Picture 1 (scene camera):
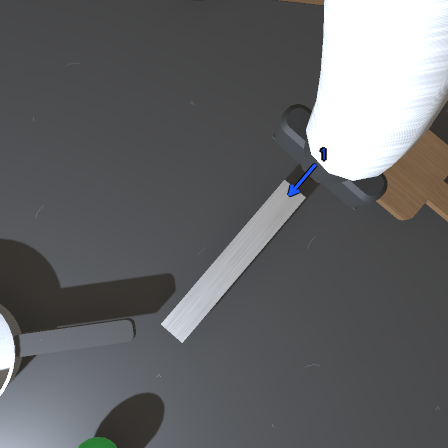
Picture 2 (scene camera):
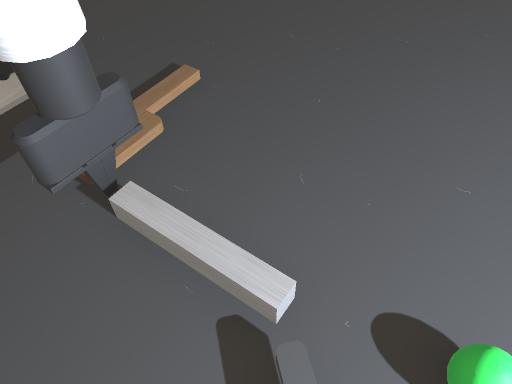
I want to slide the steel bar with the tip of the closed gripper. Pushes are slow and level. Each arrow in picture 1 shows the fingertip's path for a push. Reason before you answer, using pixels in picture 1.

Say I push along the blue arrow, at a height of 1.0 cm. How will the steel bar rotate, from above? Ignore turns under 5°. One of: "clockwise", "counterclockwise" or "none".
Center of mass: (233, 260)
Path: (314, 165) to (290, 194)
The line of the push goes through the center of mass.
That leaves almost no lever to turn it.
Answer: none
